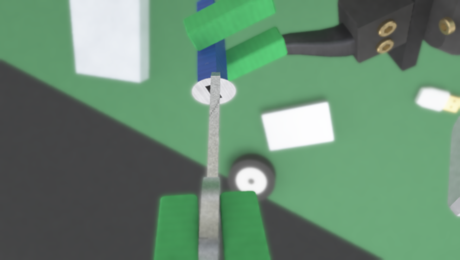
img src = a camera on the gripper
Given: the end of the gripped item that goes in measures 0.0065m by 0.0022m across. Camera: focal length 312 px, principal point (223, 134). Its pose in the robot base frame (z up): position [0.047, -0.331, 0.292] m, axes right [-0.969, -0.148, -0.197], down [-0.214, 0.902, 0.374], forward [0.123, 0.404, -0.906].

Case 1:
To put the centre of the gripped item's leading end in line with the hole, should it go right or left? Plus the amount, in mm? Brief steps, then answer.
Tip at (216, 74), hole at (213, 92)
Gap along the axis ≈ 0.2 mm
Pushed straight in, it lands at (216, 73)
Its miss has a component of 2.9 px right
Scale that way ≈ 3.7 px/mm
Offset = 2.9 / 3.7 = 0.8 mm
=> 0.8 mm left
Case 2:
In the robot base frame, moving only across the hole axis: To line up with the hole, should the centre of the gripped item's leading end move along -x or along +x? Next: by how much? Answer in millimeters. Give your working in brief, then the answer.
Move right ≈ -0.8 mm, along [-0.96, -0.18, -0.23]
Move farther from the camera ≈ 7.7 mm, along [0.00, 0.79, -0.61]
x: -0.8 × -0.96 + 7.7 × 0.0 = 0.8 mm
=> 0.8 mm +x
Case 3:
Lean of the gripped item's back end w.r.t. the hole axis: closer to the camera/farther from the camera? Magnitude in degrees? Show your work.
If it were straight, the gripped item would be seen about 50° from end-on
It's seen about 51° from end-on
Its back end leans 51 - 50 = 1° farther from the camera, so its tip points closer to the camera
=> 1 degree farther
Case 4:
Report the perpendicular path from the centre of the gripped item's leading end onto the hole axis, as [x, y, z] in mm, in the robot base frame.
[0.7, 6.2, -4.5]
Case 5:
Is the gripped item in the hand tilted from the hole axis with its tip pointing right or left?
Right
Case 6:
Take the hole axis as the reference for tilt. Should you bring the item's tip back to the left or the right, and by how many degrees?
The left, 4°
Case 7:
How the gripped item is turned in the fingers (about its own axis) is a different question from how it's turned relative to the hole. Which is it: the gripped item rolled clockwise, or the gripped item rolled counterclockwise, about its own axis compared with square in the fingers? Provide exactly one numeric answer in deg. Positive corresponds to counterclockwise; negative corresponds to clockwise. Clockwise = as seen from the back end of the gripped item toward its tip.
2
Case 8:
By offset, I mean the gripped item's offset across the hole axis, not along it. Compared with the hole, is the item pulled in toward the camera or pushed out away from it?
Pulled in
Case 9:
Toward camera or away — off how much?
7.7 mm toward the camera.
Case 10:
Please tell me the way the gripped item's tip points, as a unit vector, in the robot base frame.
[0.23, -0.61, -0.76]
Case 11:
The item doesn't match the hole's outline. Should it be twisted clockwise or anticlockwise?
anticlockwise
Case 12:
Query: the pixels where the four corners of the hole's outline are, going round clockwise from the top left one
(204, 86), (213, 83), (222, 97), (214, 99)
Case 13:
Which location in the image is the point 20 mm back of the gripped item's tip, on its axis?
(213, 143)
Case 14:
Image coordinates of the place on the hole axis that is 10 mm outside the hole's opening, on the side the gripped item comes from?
(215, 122)
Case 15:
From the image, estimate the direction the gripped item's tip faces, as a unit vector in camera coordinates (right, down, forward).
[0.01, -0.88, 0.47]
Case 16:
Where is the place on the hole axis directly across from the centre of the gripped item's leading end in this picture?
(213, 92)
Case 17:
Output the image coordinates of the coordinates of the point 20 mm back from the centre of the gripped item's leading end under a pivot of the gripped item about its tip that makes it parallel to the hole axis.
(219, 142)
